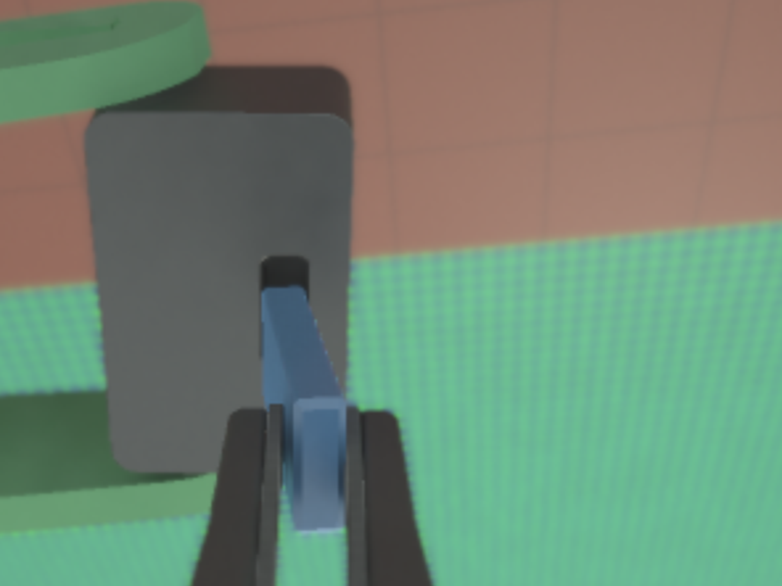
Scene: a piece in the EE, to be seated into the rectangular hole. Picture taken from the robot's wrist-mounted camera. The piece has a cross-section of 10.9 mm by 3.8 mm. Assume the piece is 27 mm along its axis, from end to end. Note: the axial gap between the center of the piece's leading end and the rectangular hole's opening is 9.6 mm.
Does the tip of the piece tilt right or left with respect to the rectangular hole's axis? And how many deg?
7.0 deg left
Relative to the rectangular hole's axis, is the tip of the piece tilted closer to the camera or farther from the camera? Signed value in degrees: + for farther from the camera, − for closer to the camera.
7.5
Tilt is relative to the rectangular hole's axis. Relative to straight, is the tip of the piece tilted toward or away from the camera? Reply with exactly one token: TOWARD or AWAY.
AWAY
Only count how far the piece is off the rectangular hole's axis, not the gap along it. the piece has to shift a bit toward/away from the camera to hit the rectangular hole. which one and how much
away, 2 mm
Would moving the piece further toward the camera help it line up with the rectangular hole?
No
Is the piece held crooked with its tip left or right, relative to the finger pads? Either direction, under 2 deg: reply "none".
left
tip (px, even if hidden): [282, 342]
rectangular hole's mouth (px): [284, 312]
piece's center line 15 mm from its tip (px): [301, 406]
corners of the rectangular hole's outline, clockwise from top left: [260, 257], [308, 257], [307, 365], [261, 365]
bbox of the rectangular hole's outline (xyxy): [260, 257, 308, 365]
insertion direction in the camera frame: [0.03, -0.55, 0.83]
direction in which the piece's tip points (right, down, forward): [-0.10, -0.44, 0.89]
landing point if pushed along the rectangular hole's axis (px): [285, 297]
